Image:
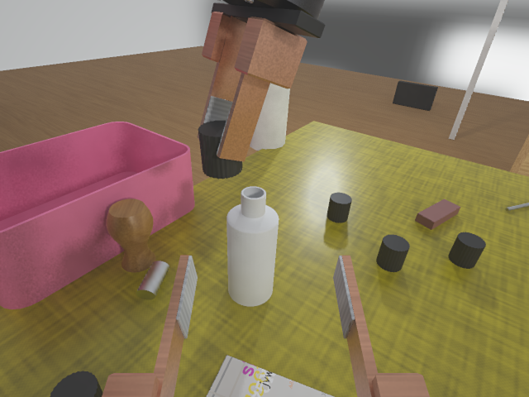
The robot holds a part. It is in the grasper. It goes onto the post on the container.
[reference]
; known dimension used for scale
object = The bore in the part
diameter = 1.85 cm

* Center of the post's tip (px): [253, 192]
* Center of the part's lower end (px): [222, 168]
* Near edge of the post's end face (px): [254, 199]
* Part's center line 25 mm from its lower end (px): [219, 130]
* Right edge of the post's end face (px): [266, 192]
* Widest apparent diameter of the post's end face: 25 px
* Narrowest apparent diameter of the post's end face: 13 px
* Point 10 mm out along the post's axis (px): [254, 180]
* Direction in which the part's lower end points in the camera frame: [-0.01, 0.82, 0.57]
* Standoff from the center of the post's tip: 27.2 mm
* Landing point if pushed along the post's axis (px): [223, 205]
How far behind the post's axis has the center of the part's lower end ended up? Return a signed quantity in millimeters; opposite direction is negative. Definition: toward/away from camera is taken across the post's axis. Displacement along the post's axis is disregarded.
-16.2
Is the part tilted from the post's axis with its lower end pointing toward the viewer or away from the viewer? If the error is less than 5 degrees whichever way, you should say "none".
none
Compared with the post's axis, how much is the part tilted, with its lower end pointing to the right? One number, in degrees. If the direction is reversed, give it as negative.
2
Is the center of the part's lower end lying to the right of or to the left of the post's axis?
Left
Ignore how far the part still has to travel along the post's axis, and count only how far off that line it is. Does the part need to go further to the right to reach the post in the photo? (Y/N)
Y
